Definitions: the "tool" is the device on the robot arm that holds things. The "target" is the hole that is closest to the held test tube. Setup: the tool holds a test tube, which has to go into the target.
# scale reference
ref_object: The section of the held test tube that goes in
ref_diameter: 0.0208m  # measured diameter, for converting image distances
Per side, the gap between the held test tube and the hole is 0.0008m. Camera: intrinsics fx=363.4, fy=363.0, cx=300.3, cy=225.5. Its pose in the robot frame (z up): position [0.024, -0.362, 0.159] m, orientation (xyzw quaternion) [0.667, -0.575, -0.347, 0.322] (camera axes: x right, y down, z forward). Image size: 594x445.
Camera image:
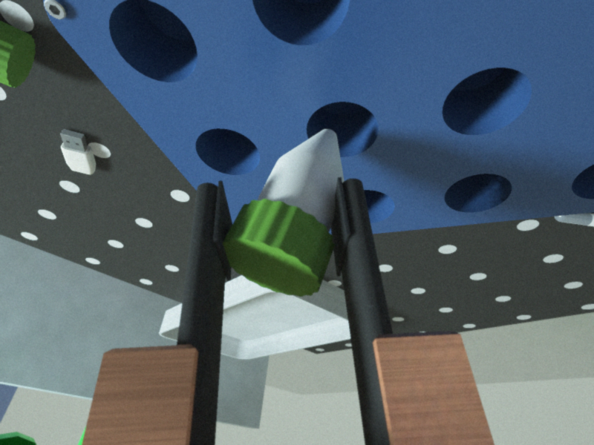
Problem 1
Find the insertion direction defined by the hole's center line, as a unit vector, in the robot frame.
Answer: [0.00, 0.00, -1.00]
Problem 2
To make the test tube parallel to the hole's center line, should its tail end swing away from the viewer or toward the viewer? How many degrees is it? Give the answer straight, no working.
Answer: 0 degrees
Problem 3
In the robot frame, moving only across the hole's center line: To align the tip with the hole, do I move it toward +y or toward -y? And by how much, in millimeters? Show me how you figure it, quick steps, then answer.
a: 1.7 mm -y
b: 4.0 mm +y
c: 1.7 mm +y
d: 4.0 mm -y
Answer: Move to the right ≈ 4.0 mm, along [0.13, -0.99, 0.00]
Move away from the viewer ≈ 0.2 mm, along [-0.99, -0.13, 0.00]
y: 4.0 × -0.99 + 0.2 × -0.13 = -4.0 mm
Final answer: d
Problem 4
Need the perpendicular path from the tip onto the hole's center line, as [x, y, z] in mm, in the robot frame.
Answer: [0.3, -4.0, 0.0]
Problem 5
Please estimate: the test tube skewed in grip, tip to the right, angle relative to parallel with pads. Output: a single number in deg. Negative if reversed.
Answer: 23
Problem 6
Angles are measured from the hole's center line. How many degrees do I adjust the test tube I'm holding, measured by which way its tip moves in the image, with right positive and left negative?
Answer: -14°
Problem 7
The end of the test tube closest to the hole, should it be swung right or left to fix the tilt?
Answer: It should be swung left.
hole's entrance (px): (342, 131)
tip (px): (328, 135)
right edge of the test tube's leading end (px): (336, 137)
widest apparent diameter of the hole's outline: 72 px
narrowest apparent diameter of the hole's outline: 55 px
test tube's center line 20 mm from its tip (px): (307, 182)
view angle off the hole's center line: 42 degrees
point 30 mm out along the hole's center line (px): (338, 208)
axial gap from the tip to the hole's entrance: 2.2 mm
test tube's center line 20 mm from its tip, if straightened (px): (325, 184)
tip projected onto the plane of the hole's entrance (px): (329, 130)
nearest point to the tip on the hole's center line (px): (341, 136)
